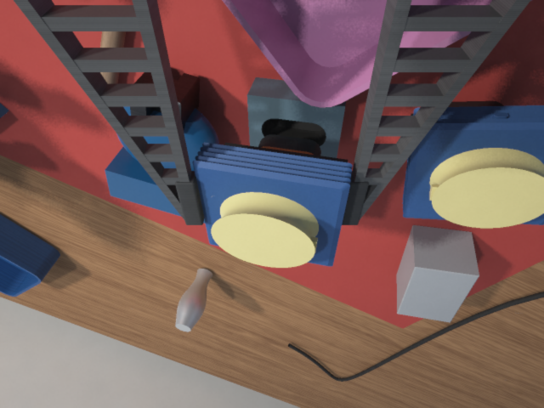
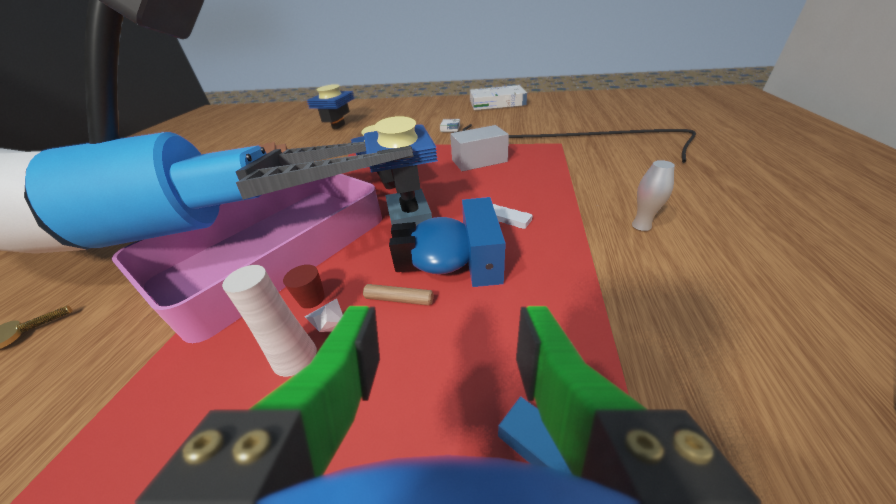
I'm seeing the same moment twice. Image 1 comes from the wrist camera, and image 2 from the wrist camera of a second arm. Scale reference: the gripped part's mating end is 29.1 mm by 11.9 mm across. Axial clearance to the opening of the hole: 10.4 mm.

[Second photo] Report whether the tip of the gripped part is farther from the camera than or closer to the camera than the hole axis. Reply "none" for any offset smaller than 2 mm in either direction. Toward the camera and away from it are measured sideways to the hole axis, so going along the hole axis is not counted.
none

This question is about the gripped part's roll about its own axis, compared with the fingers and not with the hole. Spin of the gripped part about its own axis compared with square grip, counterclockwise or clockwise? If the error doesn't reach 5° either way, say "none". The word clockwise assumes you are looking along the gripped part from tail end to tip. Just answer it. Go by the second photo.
none

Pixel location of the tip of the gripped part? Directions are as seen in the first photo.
[290, 146]

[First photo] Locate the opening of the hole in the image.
[293, 133]

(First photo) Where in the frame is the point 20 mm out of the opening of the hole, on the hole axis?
[285, 159]

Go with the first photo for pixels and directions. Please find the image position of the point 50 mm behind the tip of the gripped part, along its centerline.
[266, 228]

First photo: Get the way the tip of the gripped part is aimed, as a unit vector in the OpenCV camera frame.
[0.22, -0.72, 0.66]

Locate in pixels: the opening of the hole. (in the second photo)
[408, 203]

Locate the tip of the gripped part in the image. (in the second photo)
[406, 192]

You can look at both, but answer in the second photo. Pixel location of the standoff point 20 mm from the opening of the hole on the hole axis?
[405, 182]

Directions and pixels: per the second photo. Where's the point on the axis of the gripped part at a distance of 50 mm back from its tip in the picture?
[396, 133]

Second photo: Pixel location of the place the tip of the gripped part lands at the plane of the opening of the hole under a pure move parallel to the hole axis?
[408, 202]

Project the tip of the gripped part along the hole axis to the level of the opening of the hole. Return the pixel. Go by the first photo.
[294, 133]
